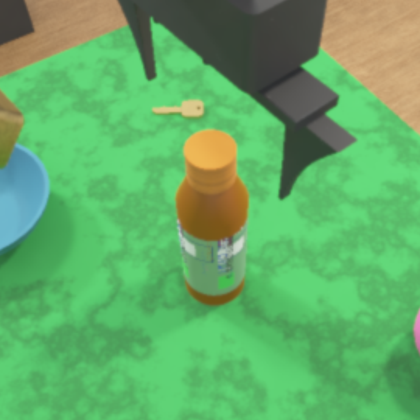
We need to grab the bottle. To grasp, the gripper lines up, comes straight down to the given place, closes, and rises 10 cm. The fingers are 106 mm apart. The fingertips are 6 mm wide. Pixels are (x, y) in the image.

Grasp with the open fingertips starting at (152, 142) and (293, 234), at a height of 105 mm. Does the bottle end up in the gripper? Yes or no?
Yes
